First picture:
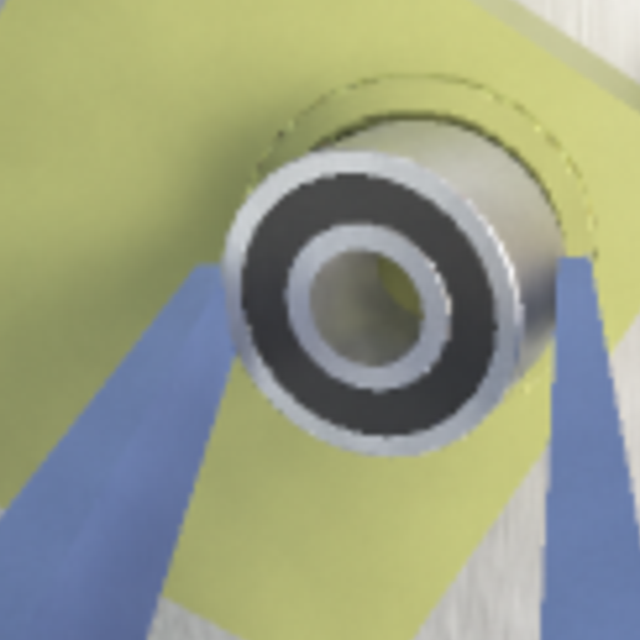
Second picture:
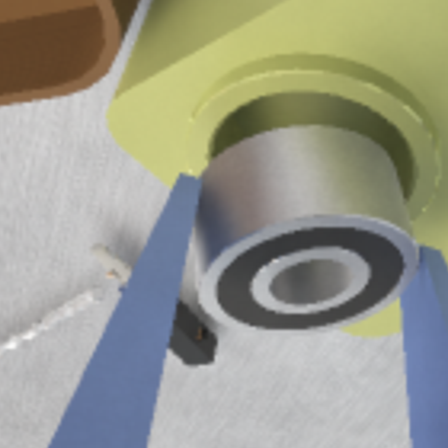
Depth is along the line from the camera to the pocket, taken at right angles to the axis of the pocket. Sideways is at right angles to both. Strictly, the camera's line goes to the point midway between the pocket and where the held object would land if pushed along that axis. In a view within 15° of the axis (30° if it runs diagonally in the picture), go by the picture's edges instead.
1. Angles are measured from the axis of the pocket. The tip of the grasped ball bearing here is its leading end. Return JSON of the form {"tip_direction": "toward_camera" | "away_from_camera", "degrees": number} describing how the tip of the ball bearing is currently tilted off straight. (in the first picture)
{"tip_direction": "toward_camera", "degrees": 9}

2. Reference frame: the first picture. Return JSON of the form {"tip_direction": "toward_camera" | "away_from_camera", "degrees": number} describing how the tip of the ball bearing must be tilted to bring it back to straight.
{"tip_direction": "away_from_camera", "degrees": 9}

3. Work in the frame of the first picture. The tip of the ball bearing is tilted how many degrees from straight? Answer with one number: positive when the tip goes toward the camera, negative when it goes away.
+9°

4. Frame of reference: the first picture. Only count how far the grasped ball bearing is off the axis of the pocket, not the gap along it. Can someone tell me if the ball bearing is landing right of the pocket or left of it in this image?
It's landing right of it.

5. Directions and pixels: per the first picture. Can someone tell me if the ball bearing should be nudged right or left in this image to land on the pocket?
It should be nudged left.

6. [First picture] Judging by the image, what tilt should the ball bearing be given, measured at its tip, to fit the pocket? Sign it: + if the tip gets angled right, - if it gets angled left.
-13°

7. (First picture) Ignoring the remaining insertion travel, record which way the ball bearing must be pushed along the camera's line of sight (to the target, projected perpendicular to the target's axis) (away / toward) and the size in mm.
Away, 1.5 mm

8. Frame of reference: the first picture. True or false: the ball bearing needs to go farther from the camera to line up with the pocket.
True
